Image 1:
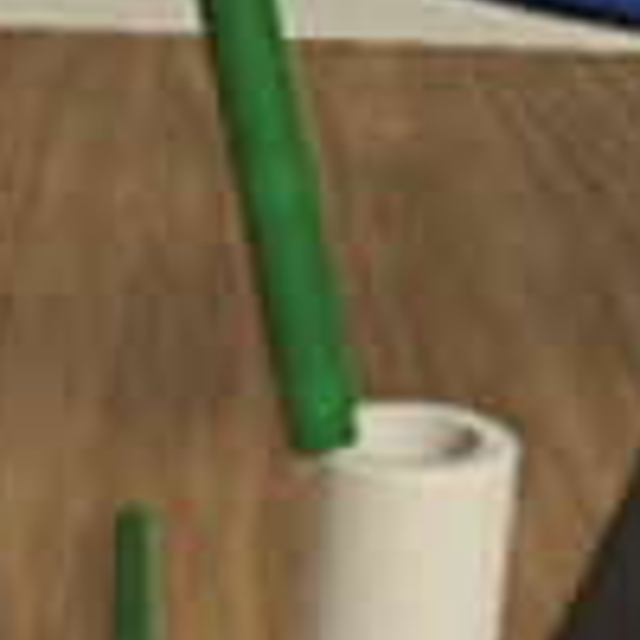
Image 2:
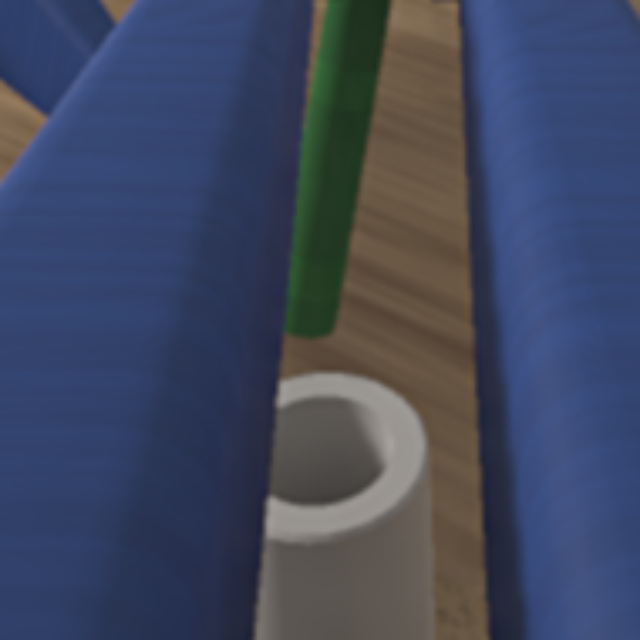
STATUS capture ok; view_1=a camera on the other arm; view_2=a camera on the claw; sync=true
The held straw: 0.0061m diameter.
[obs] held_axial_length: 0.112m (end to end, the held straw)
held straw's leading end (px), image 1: (323, 444)
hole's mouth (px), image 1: (413, 437)
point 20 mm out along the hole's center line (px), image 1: (431, 214)
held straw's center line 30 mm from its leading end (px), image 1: (252, 82)
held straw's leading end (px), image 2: (304, 320)
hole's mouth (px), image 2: (319, 448)
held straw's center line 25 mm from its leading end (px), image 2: (350, 51)
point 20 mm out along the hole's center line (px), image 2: (310, 227)
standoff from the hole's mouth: 2.6 mm
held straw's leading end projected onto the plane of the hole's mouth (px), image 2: (305, 346)
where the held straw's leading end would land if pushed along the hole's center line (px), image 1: (321, 472)
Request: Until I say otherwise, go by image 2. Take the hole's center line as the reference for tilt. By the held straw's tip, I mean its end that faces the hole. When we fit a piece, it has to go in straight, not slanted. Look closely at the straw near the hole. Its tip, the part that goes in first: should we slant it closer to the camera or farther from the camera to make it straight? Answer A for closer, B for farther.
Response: B
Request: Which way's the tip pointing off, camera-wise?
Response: Toward the camera.
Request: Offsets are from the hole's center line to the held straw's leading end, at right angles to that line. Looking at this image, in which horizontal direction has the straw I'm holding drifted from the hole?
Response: To the left.
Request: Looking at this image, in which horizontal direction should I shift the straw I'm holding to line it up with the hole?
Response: To the right.
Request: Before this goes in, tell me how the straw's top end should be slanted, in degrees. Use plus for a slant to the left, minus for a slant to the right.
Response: +12°
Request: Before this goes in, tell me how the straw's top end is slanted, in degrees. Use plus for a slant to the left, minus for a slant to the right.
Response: -12°
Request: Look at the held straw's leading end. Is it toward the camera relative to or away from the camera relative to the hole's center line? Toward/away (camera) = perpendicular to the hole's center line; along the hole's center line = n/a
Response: away
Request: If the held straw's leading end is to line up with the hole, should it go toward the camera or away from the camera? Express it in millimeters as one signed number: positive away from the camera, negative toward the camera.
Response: -12.7
